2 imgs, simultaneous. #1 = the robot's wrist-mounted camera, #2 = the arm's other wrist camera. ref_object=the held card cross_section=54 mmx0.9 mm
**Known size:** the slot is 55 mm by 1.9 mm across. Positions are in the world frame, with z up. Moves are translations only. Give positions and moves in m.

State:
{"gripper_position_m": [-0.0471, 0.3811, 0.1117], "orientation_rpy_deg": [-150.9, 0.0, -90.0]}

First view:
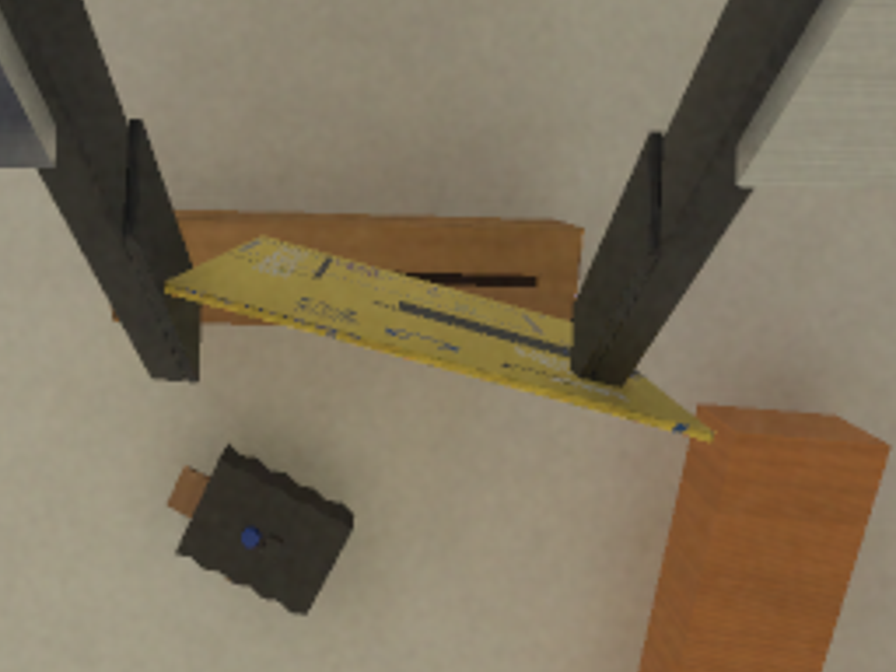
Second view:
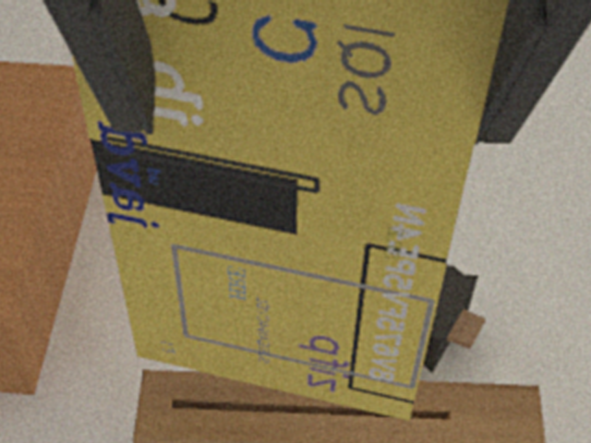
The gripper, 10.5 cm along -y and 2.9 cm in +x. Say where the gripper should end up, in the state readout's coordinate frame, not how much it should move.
[-0.0181, 0.2761, 0.1117]
